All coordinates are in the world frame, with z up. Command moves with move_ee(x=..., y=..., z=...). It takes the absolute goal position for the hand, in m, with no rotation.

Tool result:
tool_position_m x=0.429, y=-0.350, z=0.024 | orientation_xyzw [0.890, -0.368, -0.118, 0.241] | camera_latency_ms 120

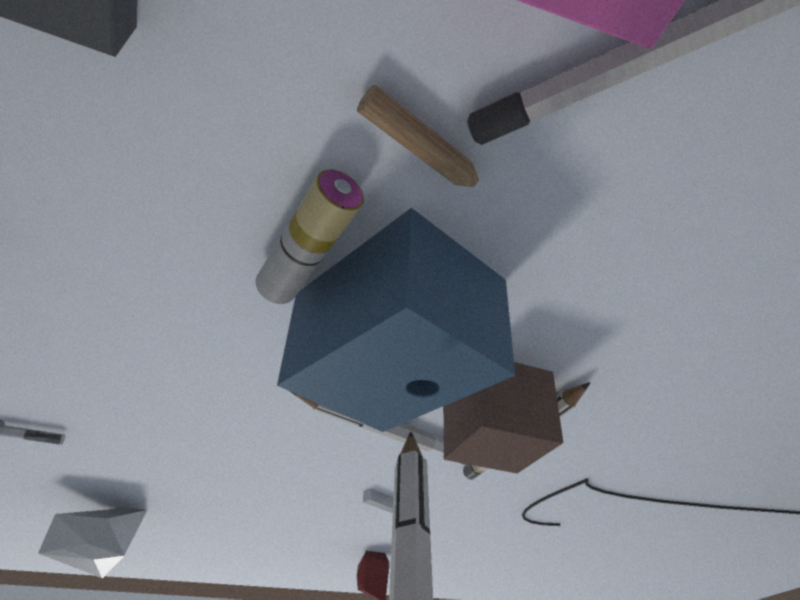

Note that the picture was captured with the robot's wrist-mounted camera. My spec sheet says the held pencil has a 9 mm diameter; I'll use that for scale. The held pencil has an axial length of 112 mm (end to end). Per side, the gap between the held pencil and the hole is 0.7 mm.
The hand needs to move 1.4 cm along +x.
move_ee(x=0.443, y=-0.350, z=0.024)
